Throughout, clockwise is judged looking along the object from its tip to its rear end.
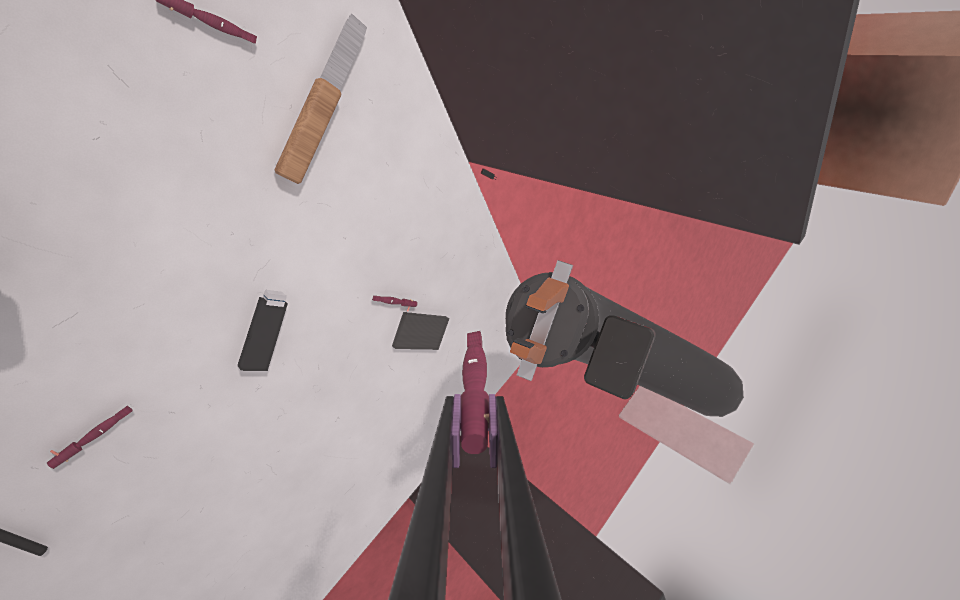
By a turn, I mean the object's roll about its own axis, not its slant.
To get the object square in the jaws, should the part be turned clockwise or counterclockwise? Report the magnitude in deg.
Counterclockwise, 13°

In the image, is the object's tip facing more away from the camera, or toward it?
Away

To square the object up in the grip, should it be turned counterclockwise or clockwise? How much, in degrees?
Counterclockwise, 13°
